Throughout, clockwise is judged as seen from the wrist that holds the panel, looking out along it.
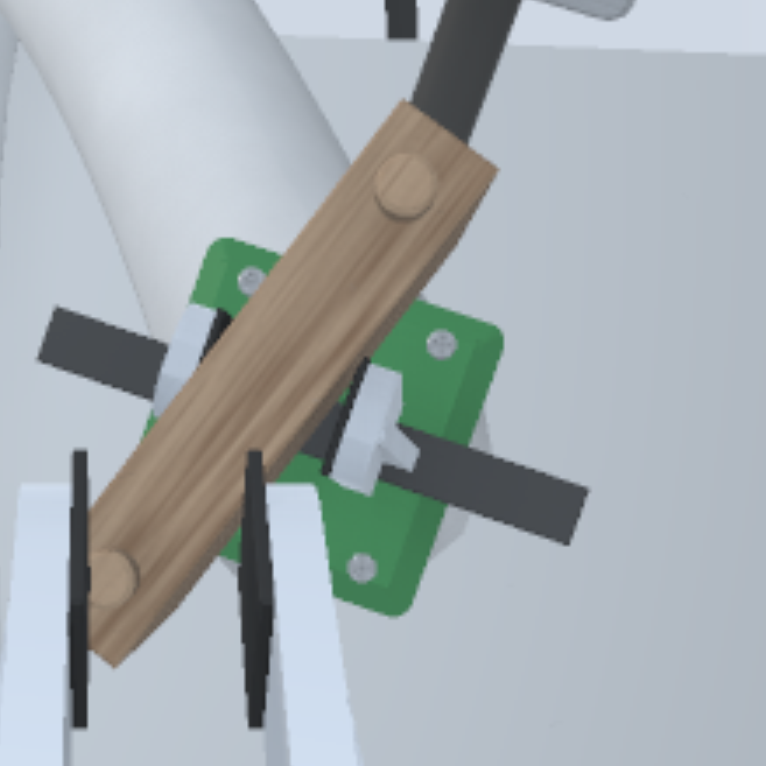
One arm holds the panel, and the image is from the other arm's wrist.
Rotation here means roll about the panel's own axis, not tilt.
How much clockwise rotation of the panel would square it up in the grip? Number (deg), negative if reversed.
18.1
